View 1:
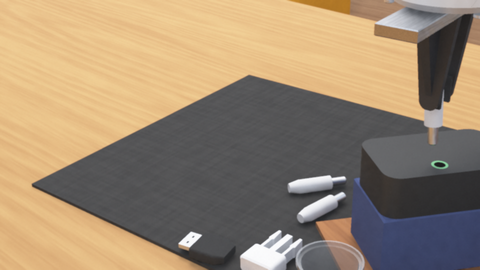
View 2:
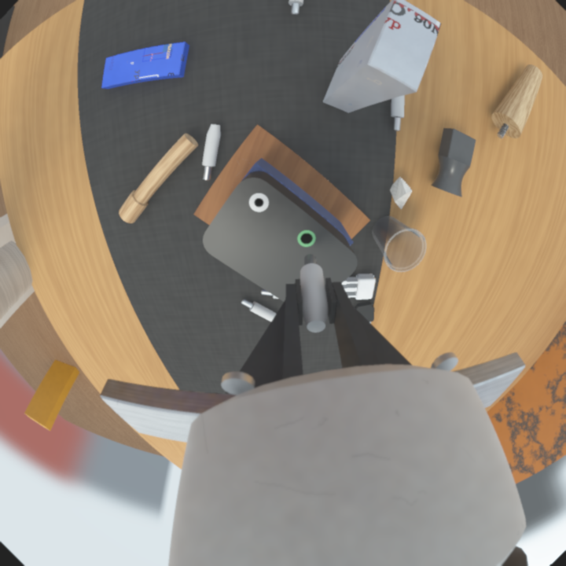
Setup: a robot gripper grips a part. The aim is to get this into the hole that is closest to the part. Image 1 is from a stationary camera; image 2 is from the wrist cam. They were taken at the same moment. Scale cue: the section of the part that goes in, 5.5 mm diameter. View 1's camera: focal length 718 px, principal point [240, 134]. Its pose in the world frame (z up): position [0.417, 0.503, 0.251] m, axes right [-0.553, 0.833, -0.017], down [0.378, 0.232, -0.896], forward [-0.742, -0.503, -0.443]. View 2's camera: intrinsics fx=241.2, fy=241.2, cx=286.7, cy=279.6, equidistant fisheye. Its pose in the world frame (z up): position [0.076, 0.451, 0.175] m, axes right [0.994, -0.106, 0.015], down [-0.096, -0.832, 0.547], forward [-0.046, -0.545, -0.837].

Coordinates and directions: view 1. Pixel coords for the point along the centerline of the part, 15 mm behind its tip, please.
[433, 117]
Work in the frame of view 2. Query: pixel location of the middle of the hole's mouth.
[306, 238]
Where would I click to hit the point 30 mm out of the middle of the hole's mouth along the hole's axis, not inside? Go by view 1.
[446, 113]
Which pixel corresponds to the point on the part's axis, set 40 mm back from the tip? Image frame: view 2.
[316, 325]
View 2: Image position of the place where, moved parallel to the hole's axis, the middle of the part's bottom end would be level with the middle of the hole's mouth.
[307, 247]
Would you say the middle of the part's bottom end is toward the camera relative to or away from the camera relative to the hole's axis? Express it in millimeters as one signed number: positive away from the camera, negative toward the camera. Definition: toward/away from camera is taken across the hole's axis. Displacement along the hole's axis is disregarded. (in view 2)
5
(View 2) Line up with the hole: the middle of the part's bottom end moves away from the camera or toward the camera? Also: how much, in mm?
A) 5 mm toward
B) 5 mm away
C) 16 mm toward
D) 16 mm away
A
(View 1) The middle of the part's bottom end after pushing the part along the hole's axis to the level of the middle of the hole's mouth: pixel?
[430, 162]
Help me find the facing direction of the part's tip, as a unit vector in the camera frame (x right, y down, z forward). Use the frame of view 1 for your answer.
[0.07, 0.93, 0.36]
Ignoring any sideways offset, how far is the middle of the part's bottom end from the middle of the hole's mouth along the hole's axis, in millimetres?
11 mm
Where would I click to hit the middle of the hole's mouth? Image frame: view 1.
[439, 164]
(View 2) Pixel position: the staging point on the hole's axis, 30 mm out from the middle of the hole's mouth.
[313, 270]
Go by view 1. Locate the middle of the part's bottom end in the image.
[432, 144]
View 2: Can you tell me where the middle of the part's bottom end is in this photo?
[310, 258]
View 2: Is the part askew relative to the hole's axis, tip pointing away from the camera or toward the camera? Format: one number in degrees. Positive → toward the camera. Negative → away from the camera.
5
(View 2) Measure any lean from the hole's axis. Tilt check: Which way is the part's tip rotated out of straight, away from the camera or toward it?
The tip is rotated 5° toward the camera.
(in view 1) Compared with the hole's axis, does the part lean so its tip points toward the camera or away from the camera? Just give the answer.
Toward
